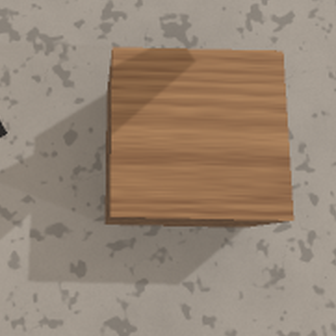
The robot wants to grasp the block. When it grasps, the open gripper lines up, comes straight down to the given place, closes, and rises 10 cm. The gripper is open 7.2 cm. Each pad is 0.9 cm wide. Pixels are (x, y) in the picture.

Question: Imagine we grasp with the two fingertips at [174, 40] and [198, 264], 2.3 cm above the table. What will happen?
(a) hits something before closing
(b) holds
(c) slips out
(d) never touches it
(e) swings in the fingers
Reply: b
